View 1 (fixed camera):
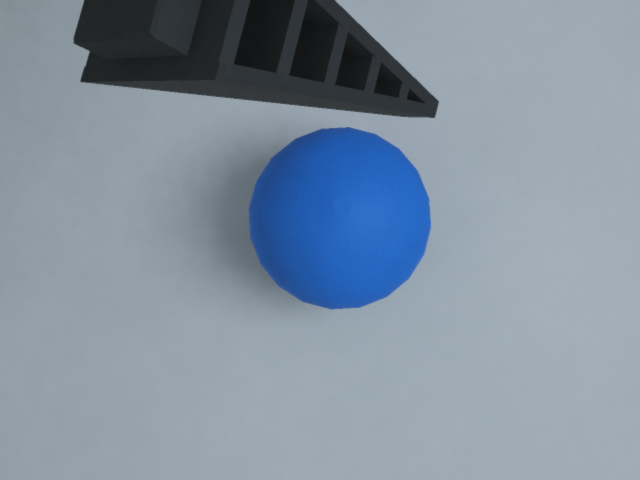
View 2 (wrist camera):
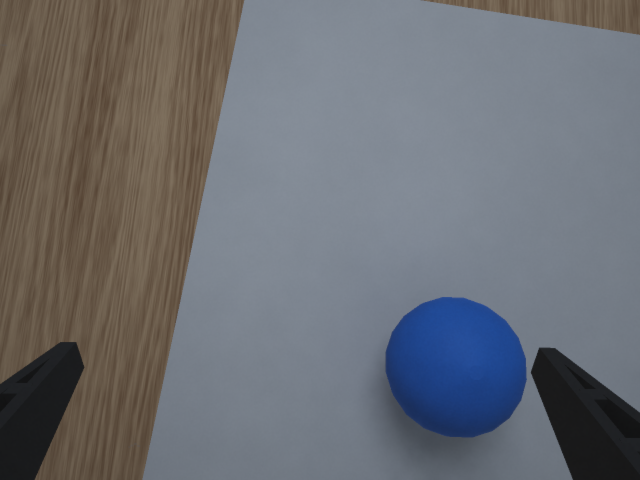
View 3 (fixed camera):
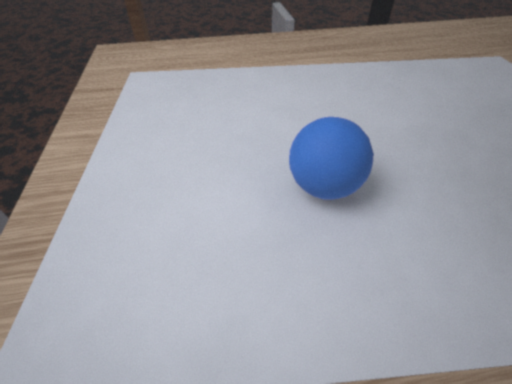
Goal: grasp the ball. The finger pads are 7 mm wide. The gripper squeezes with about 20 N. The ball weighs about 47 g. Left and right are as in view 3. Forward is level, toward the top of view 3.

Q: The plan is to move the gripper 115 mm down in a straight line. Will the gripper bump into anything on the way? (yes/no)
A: yes
